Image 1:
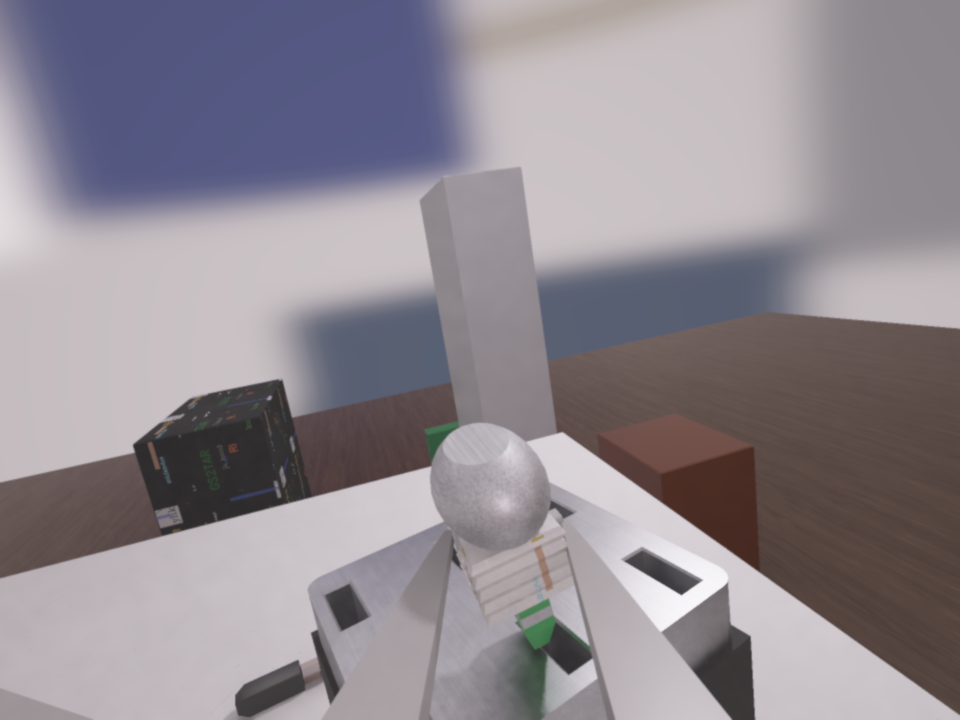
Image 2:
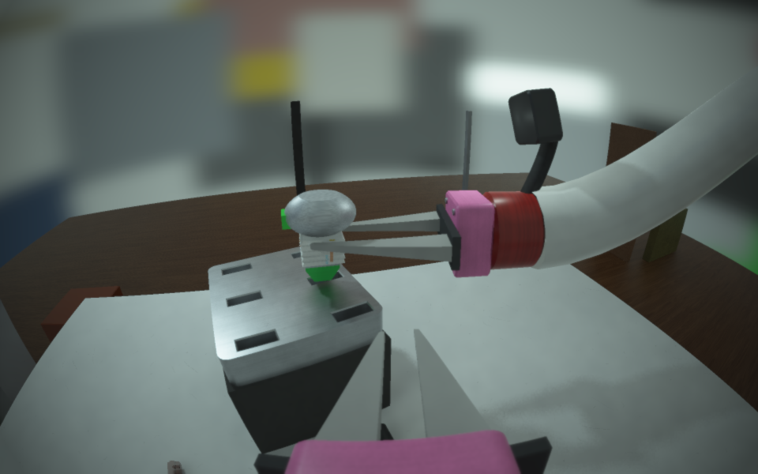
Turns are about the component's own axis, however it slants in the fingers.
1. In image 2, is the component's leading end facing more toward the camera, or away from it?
away
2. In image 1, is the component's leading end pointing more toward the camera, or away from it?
away
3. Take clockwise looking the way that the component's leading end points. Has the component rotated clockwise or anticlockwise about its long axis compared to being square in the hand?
anticlockwise
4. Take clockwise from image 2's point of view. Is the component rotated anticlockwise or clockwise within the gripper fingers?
anticlockwise
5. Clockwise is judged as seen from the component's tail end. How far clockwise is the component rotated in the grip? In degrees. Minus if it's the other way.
-19
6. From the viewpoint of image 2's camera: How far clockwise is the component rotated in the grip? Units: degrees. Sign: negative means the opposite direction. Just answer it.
-19
